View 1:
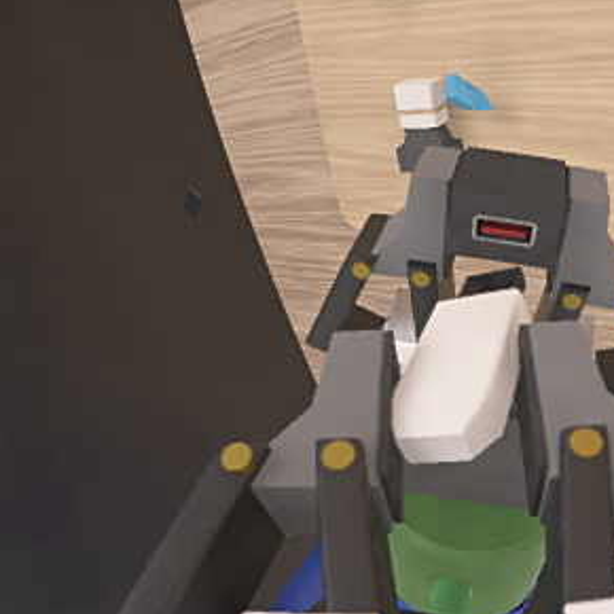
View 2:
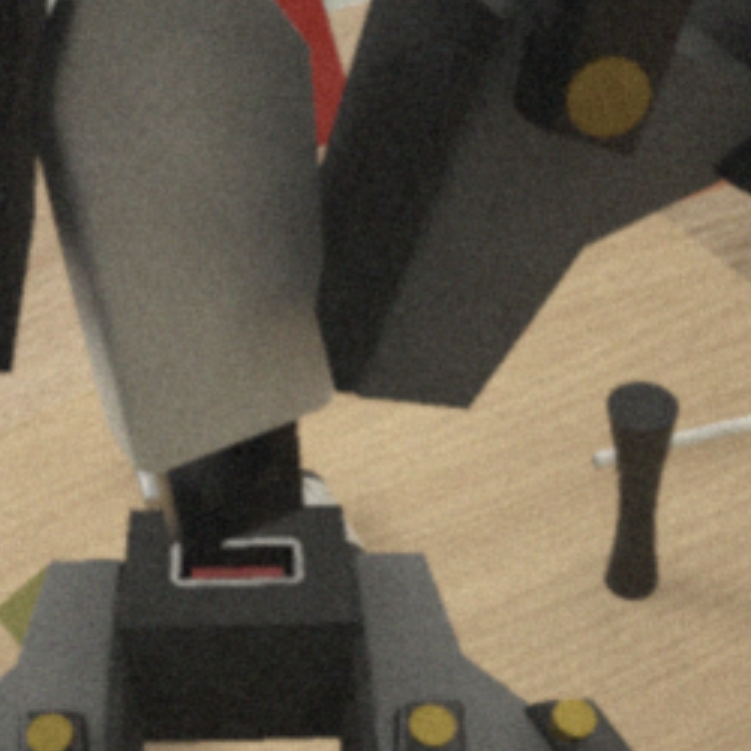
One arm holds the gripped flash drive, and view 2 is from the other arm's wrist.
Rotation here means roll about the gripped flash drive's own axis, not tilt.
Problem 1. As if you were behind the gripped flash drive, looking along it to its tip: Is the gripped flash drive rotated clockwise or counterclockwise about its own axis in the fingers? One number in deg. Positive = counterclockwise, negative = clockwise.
19
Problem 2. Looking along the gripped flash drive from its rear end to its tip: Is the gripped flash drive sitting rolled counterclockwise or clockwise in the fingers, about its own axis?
counterclockwise
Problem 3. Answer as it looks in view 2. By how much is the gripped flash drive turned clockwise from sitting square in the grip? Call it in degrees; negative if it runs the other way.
-19
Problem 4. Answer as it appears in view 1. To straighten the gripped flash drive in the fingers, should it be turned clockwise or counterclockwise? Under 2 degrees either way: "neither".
clockwise
